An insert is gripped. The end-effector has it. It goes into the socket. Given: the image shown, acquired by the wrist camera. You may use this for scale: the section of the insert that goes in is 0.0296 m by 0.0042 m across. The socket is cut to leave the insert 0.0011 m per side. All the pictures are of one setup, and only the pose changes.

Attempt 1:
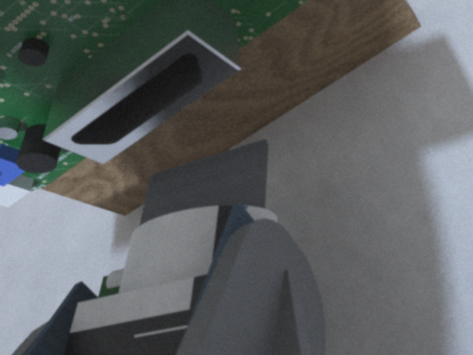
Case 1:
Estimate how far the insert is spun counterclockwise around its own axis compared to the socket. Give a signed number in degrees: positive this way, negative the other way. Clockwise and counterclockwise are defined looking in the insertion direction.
-8

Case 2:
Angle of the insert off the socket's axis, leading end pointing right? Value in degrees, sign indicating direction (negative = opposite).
8

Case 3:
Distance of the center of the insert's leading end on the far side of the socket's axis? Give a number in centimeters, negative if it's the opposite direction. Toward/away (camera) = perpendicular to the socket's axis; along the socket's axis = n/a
1.09

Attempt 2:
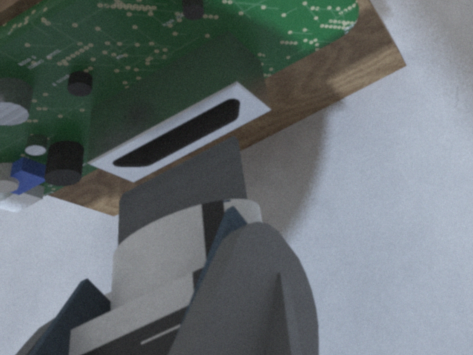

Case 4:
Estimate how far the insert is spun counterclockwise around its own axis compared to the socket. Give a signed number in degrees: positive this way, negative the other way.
0

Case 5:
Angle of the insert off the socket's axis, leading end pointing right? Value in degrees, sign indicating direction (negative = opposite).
0

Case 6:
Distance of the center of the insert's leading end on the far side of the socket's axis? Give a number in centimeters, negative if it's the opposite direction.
0.00

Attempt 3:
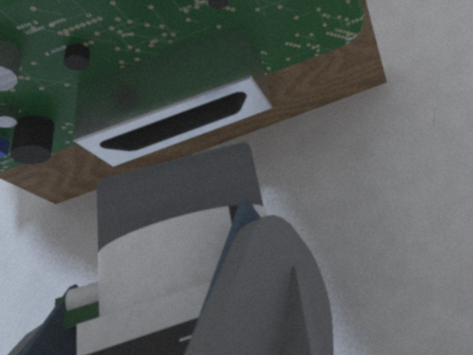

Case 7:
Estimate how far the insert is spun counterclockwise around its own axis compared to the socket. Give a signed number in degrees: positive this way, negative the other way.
-13

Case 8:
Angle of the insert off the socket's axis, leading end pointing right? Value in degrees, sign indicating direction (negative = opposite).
-3

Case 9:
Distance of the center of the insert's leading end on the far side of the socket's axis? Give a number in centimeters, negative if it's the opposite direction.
0.03

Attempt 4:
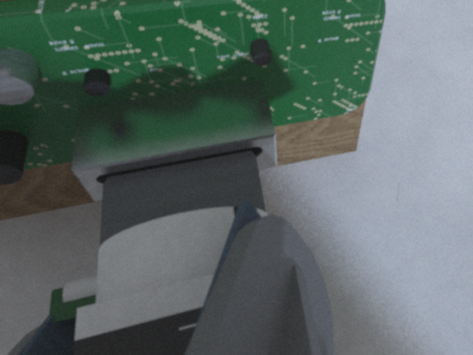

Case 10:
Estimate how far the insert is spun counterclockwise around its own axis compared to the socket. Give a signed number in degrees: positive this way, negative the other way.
0

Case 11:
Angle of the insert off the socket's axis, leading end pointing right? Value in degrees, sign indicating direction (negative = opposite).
0

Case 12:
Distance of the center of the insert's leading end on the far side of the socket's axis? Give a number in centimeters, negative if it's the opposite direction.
-0.06
